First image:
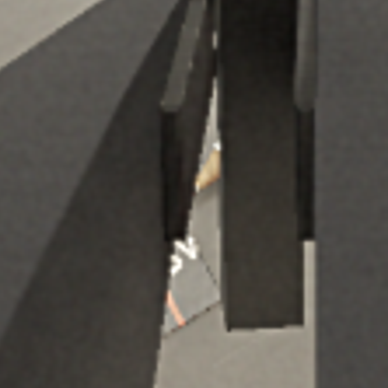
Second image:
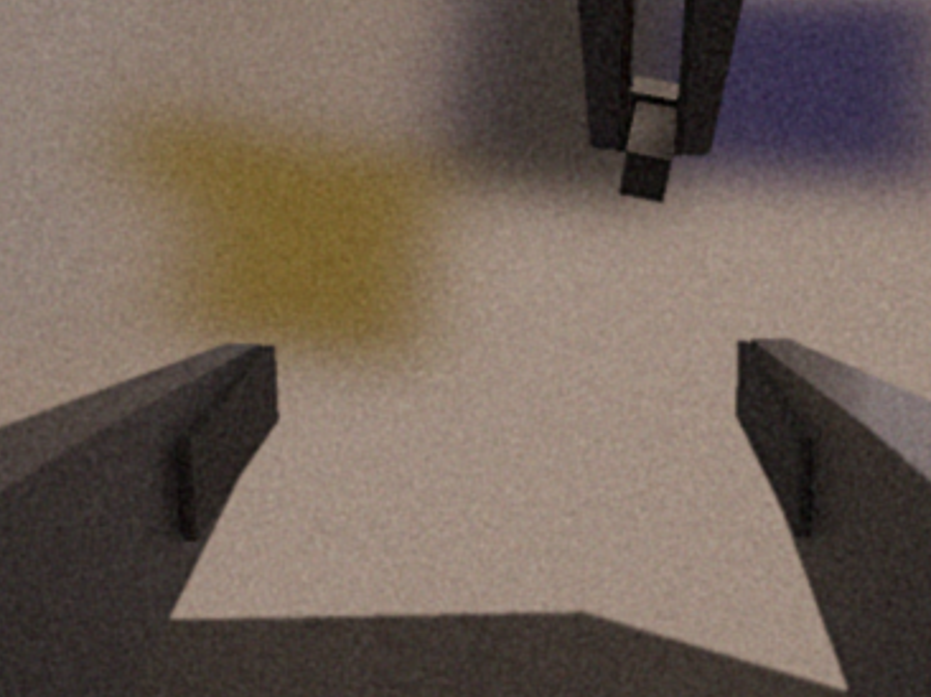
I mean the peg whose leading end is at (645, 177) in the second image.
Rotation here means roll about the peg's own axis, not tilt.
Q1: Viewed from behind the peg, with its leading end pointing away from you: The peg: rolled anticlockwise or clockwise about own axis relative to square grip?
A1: Anticlockwise
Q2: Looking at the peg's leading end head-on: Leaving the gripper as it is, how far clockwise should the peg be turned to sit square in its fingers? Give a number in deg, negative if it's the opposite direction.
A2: -8
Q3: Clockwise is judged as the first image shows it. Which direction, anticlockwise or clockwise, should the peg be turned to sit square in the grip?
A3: Clockwise
